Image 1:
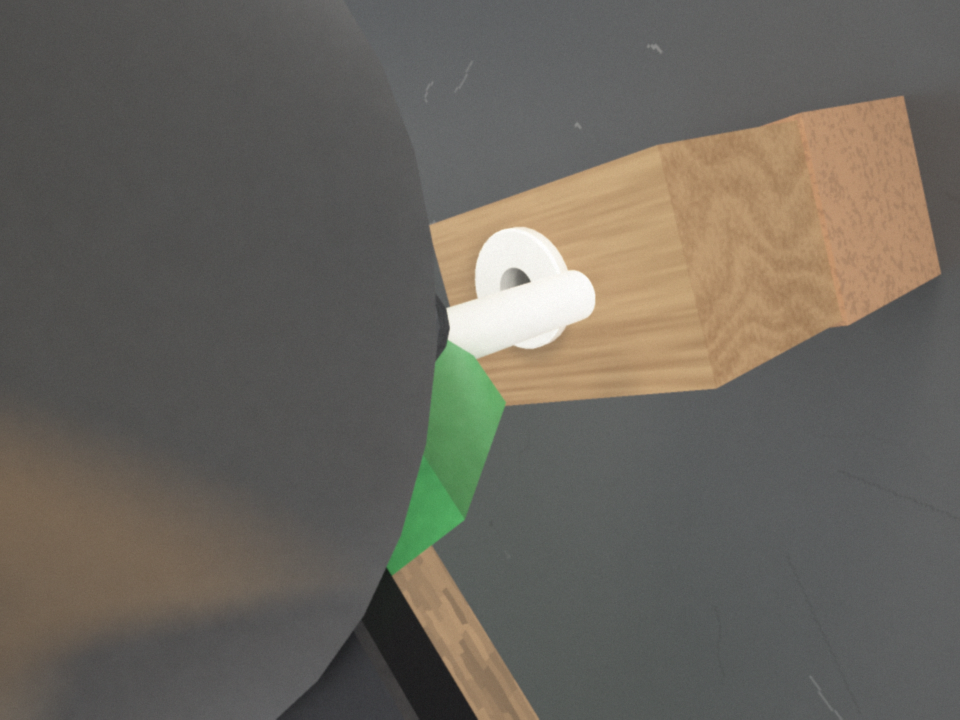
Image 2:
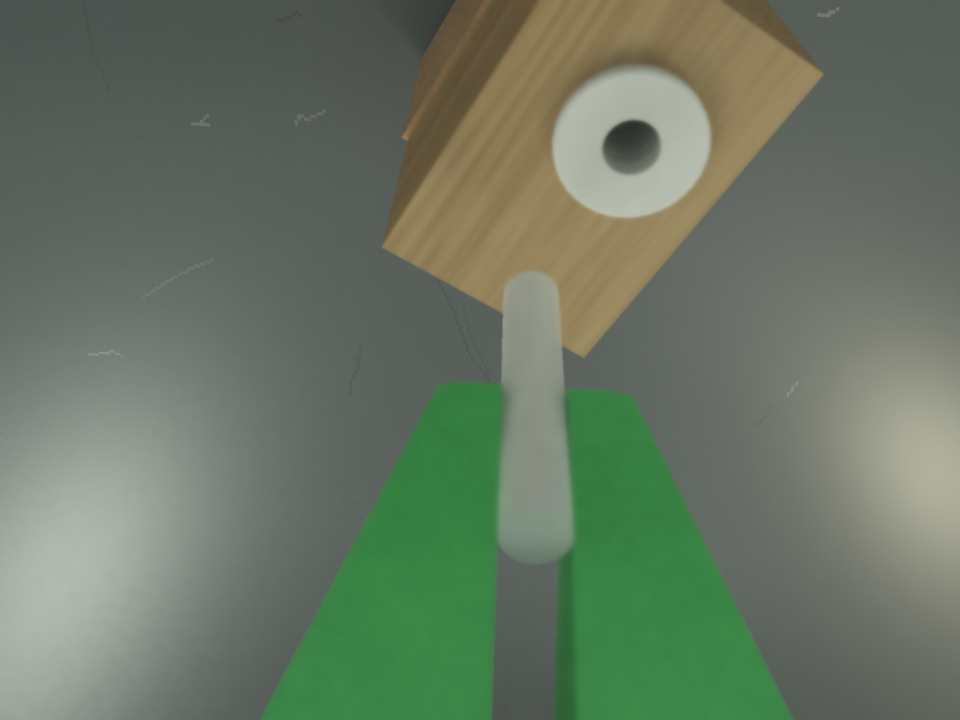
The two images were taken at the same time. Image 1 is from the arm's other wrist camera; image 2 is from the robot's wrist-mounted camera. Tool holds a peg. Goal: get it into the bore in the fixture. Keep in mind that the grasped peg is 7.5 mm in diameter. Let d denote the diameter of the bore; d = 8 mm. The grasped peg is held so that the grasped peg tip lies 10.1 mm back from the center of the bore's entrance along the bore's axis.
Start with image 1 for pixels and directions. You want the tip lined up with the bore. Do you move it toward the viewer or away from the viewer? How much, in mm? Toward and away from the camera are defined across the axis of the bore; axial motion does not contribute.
away, 21.6 mm
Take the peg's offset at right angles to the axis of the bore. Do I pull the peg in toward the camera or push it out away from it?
Push it out away from the camera, 21.6 mm.
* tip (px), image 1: [575, 295]
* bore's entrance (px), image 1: [516, 290]
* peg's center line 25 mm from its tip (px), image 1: [451, 337]
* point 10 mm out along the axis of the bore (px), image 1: [475, 302]
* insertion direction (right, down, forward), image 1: [0.71, -0.27, 0.65]
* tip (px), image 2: [530, 294]
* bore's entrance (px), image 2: [631, 147]
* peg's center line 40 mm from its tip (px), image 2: [534, 494]
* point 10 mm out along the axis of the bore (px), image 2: [639, 178]
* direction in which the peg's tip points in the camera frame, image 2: [0.03, -0.58, 0.82]
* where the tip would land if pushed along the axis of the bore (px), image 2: [530, 258]
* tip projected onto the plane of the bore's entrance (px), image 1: [616, 281]
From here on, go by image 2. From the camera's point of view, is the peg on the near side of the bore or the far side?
The far side.
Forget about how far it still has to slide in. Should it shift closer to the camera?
Yes
